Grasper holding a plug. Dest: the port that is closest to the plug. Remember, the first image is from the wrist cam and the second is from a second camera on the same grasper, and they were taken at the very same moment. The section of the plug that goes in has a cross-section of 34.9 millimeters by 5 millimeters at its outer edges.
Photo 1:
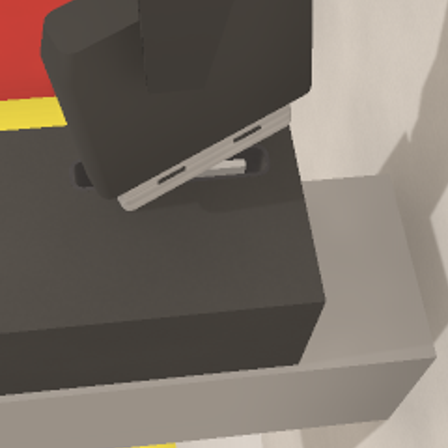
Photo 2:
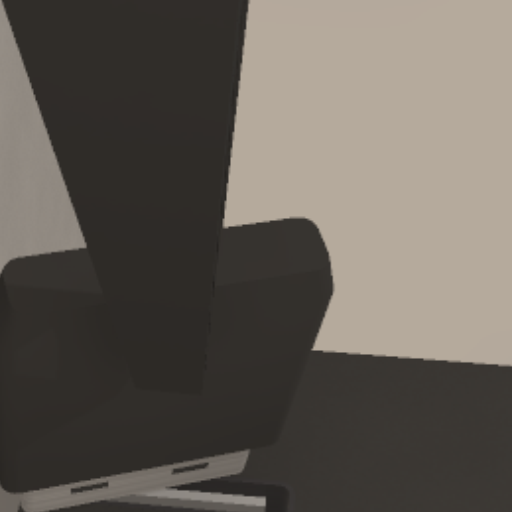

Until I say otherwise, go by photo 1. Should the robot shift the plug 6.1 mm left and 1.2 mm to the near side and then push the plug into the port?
No. Swing the plug's rear end 8° right, pivoting on its leading end. Turn it 22° clockwise, as seen from its rear end. Then make that move, and guide it straight in.

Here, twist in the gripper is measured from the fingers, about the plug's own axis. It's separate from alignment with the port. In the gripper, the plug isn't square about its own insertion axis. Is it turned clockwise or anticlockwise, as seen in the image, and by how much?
anticlockwise, 22°
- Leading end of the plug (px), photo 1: x=205, y=157
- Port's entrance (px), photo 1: x=170, y=167
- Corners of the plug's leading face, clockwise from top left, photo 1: x=114, y=193, x=279, y=103, x=294, y=122, x=126, y=214
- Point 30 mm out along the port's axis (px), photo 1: x=176, y=74
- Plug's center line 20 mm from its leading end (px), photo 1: x=195, y=99
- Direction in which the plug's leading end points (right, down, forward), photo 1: [0.11, 0.51, 0.85]
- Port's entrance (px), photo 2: x=174, y=491
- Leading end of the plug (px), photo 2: x=133, y=479
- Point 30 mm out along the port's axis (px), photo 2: x=167, y=382
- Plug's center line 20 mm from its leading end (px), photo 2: x=144, y=411
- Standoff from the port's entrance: 2.5 mm
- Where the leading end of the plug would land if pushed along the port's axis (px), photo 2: x=134, y=487
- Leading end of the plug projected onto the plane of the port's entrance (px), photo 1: x=204, y=164

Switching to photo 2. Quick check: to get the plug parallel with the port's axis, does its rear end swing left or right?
Left

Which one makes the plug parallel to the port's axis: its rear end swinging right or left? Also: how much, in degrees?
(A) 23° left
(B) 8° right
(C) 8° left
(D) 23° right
C
